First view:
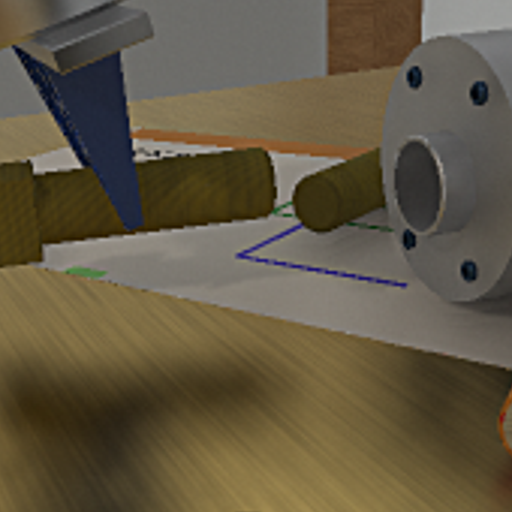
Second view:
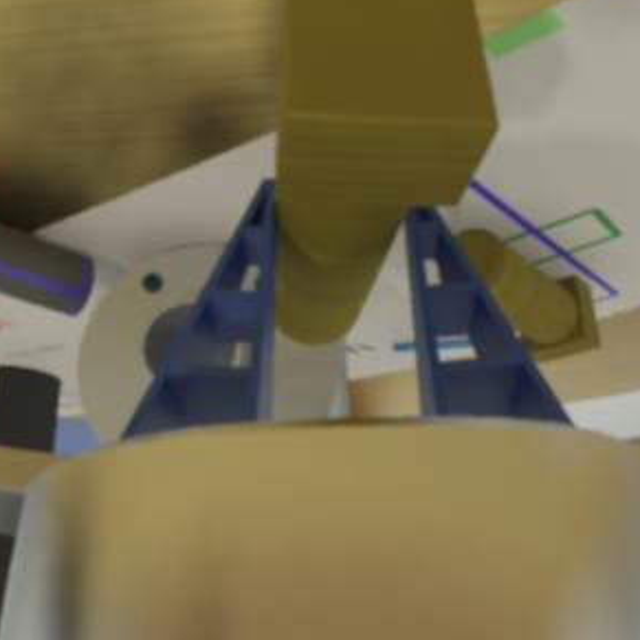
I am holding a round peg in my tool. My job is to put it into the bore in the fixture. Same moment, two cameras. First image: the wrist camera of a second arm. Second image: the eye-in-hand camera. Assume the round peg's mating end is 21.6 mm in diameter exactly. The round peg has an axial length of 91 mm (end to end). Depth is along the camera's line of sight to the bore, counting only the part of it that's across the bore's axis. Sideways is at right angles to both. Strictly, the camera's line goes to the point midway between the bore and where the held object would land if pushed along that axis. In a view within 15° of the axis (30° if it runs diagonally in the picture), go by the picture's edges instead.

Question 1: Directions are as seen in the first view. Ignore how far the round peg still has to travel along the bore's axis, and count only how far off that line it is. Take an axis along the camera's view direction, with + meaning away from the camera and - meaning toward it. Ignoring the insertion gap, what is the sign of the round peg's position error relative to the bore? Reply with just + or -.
+
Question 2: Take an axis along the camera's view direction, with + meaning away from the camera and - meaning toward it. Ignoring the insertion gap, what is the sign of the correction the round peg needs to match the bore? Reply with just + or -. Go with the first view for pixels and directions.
-
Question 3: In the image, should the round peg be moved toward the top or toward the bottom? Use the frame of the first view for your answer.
Bottom
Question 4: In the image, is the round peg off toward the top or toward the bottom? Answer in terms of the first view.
Top
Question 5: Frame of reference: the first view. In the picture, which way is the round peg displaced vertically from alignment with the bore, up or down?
Up
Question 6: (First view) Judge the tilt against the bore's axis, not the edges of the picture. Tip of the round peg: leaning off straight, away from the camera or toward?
Toward
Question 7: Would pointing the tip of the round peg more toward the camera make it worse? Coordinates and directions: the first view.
Yes
